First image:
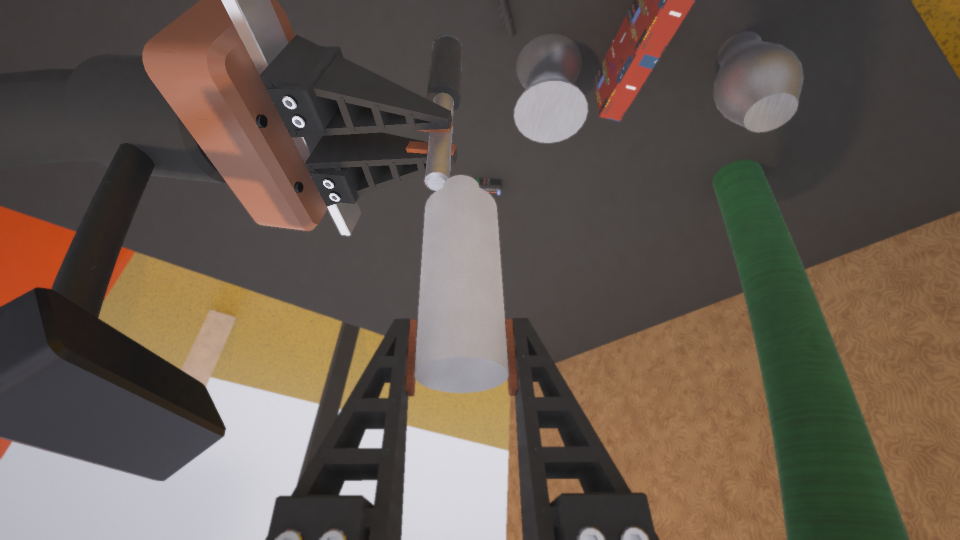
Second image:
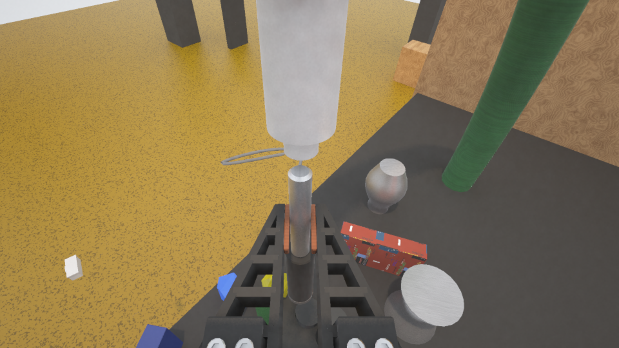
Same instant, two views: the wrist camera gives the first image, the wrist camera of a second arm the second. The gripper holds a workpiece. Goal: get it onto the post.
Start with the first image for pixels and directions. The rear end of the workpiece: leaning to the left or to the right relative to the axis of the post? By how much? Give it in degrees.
1.4° right
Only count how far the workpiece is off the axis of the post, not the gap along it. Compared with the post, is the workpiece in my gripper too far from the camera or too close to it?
It's too close to the camera.
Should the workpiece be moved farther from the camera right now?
Yes
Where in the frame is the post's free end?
[436, 184]
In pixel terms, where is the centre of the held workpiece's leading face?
[460, 188]
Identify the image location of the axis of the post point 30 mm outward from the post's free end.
[431, 248]
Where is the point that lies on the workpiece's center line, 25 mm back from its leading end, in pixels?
[461, 242]
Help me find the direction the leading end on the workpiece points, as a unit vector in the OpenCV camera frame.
[-0.01, -0.81, 0.59]
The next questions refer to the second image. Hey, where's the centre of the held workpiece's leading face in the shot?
[301, 150]
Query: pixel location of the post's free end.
[300, 170]
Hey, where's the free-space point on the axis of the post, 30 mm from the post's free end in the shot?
[300, 95]
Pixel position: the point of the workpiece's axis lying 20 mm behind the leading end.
[301, 102]
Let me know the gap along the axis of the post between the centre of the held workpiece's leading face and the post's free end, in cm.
0.28
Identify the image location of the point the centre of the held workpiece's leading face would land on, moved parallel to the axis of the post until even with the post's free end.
[301, 156]
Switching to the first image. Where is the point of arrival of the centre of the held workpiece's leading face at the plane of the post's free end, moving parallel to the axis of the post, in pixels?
[461, 183]
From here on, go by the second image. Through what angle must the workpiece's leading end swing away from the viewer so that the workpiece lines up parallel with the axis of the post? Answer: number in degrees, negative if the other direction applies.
1.3
